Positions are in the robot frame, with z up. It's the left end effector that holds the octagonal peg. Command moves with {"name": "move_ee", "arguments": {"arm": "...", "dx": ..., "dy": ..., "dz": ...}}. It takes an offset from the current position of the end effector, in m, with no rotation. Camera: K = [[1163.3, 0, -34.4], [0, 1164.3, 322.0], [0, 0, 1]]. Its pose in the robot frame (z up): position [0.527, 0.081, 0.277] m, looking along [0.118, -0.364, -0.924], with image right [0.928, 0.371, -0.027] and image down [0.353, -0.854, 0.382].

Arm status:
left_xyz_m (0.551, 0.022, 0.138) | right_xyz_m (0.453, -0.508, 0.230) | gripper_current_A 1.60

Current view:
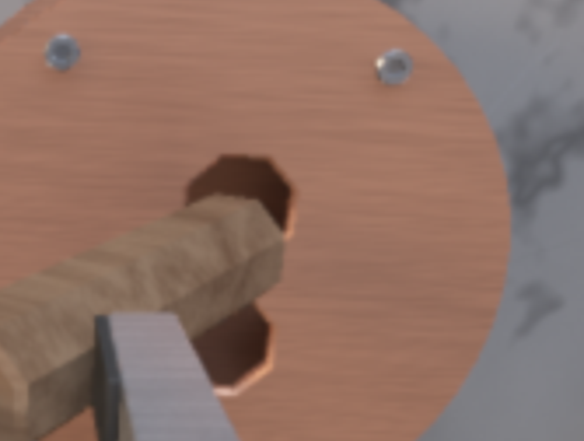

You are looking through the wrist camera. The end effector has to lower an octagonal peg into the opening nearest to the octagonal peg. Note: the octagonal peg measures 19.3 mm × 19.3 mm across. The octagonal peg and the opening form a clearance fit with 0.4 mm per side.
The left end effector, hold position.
{"name": "move_ee", "arguments": {"arm": "left", "dx": 0.000, "dy": 0.000, "dz": 0.000}}
